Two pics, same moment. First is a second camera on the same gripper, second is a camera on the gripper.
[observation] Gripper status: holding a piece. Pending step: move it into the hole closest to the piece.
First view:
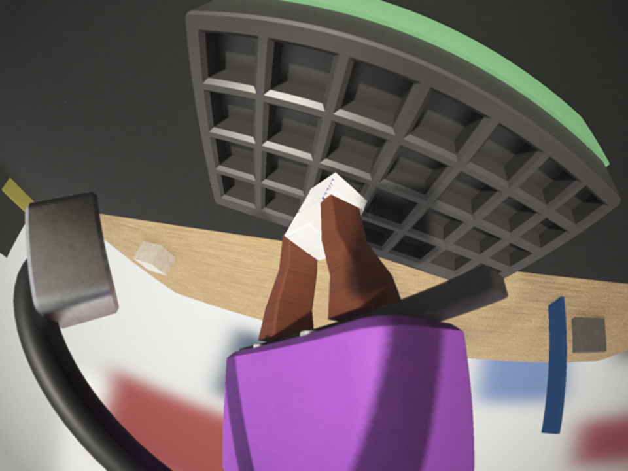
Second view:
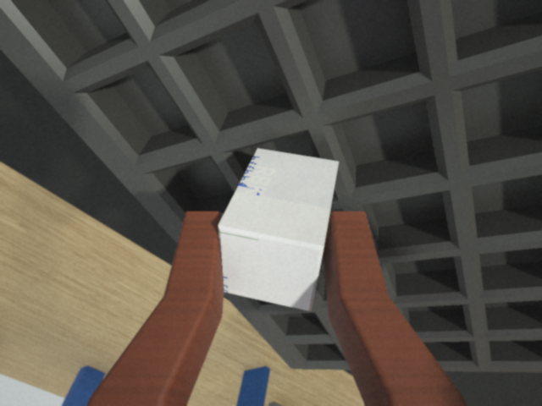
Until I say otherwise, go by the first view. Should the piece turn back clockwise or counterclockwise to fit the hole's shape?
counterclockwise
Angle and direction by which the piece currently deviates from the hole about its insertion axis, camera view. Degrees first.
25.5° clockwise
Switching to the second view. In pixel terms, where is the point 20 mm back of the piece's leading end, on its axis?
(278, 235)
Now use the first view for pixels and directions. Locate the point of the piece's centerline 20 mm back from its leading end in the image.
(323, 224)
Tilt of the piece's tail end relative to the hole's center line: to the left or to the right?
left
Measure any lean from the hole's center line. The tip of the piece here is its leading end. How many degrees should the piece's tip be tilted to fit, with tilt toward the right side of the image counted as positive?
-7.6°
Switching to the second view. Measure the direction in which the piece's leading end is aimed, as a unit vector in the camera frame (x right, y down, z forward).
[0.23, -0.61, 0.75]
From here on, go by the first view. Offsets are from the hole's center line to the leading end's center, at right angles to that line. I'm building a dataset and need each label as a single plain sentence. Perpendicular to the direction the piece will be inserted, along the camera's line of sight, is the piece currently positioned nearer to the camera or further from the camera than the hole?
It is positioned nearer to the camera.
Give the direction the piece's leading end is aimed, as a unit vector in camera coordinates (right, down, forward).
[0.39, -0.78, 0.48]
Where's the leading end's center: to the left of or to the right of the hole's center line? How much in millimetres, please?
right, 0.6 mm
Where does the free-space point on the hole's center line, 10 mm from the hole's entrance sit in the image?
(333, 206)
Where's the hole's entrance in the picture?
(337, 192)
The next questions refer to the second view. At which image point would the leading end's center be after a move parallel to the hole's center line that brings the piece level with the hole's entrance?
(296, 174)
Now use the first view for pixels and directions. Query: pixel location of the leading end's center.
(338, 193)
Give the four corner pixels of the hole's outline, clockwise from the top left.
(321, 171), (364, 186), (352, 210), (314, 197)
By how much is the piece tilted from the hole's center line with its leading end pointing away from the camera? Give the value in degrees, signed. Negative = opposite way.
0.3
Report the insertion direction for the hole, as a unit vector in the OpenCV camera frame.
[0.27, -0.83, 0.49]
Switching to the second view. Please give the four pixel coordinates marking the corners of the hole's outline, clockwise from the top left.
(230, 156), (303, 137), (330, 197), (263, 209)
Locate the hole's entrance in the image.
(281, 177)
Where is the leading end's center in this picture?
(294, 186)
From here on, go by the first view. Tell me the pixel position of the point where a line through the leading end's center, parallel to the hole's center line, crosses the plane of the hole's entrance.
(340, 186)
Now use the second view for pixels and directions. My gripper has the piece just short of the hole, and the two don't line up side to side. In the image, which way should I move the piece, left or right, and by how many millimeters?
Left, 4.2 mm
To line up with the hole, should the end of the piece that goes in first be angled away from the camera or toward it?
toward
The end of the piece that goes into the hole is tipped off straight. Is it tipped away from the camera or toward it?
away
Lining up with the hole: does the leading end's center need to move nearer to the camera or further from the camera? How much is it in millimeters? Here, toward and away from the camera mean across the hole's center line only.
further, 2.2 mm
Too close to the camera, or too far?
Too close.
